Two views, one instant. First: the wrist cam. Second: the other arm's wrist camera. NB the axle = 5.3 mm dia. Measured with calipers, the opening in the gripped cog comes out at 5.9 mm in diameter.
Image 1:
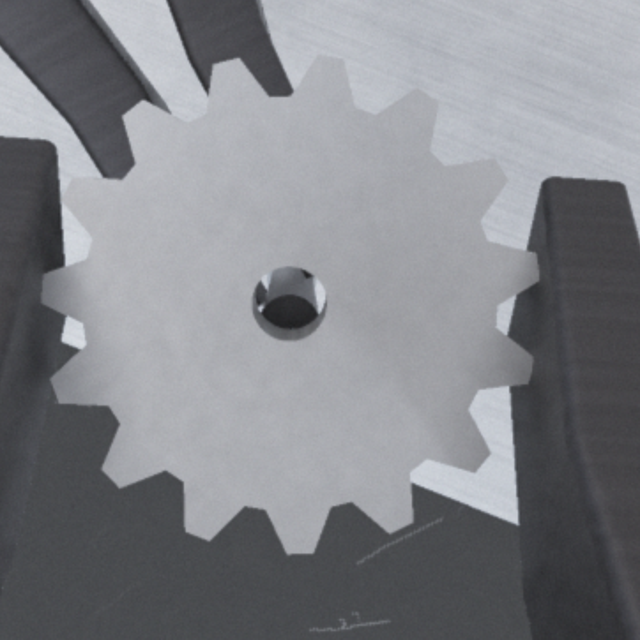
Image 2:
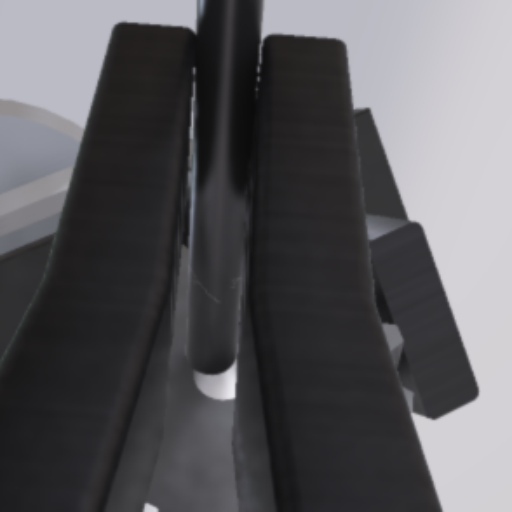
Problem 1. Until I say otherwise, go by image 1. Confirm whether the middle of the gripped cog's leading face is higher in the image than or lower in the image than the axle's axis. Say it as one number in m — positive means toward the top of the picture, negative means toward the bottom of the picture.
0.0027
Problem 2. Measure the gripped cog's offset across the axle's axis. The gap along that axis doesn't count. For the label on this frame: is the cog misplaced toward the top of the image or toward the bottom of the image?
Top
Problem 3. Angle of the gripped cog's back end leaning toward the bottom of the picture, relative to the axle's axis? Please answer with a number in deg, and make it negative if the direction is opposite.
0
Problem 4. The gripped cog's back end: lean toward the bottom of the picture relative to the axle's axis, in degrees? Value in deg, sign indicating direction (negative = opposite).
0
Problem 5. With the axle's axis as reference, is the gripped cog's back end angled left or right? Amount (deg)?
0°
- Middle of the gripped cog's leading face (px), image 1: (290, 294)
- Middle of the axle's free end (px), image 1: (289, 325)
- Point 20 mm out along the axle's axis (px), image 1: (288, 350)
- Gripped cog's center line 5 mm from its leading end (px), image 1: (289, 299)
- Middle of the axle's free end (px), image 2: (211, 353)
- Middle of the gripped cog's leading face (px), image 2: (222, 374)
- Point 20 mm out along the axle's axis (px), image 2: (205, 447)
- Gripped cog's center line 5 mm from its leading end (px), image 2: (220, 399)
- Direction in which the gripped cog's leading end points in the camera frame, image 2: [0.03, -0.67, -0.74]
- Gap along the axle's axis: 0.0003 m
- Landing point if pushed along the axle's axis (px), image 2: (222, 373)
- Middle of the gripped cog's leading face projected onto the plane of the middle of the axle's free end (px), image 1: (290, 294)
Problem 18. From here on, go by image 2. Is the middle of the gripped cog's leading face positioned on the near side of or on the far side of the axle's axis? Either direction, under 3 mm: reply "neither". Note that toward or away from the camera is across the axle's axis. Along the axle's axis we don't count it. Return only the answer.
neither
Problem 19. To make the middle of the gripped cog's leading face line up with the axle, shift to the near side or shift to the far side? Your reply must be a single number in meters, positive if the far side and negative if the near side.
0.0023
